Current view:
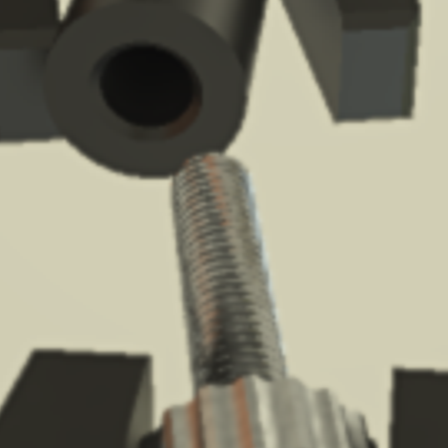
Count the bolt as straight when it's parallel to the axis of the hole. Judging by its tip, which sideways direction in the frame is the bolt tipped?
Left
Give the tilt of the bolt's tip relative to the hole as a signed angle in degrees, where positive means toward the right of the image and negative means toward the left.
-11°
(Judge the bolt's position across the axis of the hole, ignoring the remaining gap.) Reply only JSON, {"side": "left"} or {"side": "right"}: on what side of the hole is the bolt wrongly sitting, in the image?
{"side": "right"}
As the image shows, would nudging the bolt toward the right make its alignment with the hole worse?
Yes
